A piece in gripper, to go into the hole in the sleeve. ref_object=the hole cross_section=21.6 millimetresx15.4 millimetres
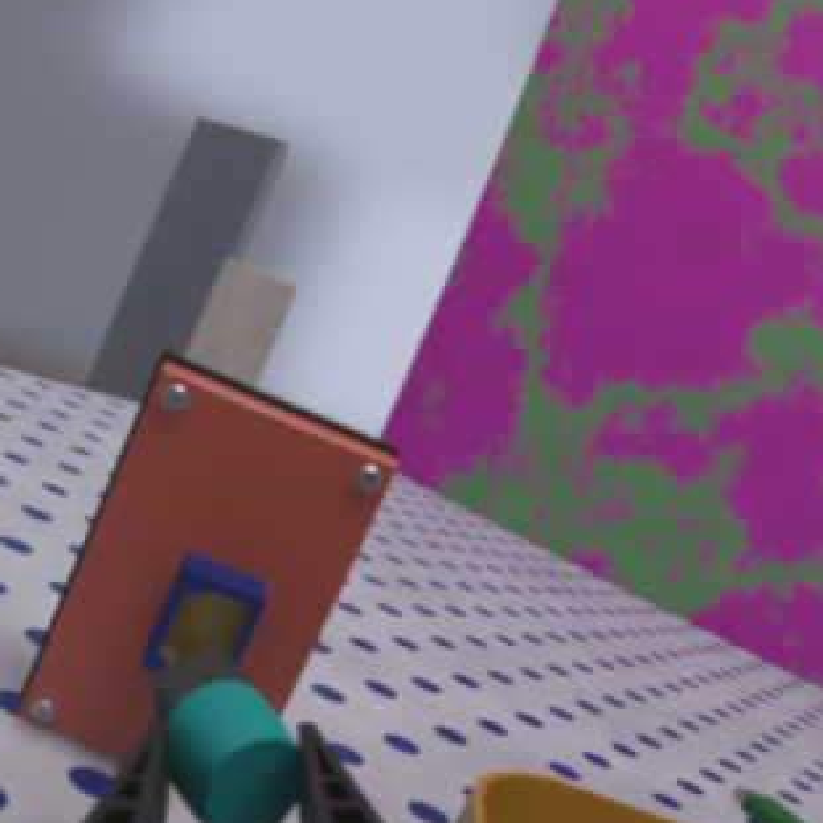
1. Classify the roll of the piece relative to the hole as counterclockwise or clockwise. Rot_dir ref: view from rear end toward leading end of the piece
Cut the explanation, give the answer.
counterclockwise
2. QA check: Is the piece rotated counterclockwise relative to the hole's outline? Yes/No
Yes
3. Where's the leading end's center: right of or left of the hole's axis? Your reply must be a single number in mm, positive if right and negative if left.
-2.2
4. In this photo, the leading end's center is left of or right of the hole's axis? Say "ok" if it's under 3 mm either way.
ok
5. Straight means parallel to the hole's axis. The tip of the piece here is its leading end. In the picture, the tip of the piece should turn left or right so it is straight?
right
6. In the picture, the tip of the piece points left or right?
left
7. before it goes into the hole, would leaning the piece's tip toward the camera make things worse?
yes
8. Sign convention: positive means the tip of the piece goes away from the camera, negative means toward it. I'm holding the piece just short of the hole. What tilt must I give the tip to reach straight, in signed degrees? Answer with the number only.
9
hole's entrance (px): x=202, y=635
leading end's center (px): x=184, y=700
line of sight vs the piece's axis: 41°
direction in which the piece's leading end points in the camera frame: [-0.43, -0.21, 0.88]
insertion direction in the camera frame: [0.01, -0.01, 1.00]
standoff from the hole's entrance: 39.6 mm
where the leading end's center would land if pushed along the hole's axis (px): x=193, y=633
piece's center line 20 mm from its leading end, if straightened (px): x=179, y=744
